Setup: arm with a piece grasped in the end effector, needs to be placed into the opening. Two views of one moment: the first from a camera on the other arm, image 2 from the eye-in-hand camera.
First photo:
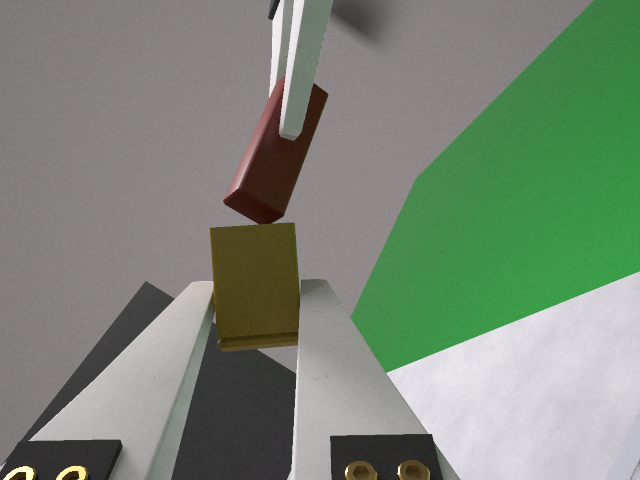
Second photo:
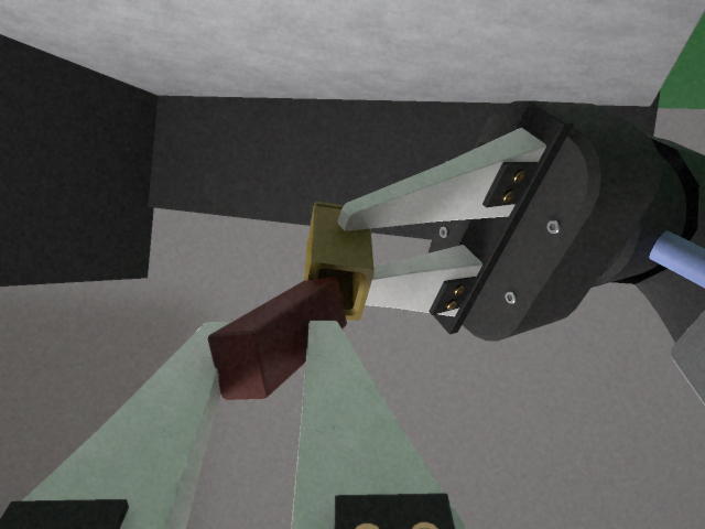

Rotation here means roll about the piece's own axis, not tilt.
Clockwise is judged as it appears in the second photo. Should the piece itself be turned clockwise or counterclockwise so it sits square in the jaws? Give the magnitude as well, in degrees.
Clockwise, 11°
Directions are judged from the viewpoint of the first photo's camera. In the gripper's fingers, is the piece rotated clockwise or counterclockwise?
Clockwise
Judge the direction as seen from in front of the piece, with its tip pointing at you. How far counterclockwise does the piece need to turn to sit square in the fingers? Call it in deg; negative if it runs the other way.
11
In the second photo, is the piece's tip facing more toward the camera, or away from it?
Away
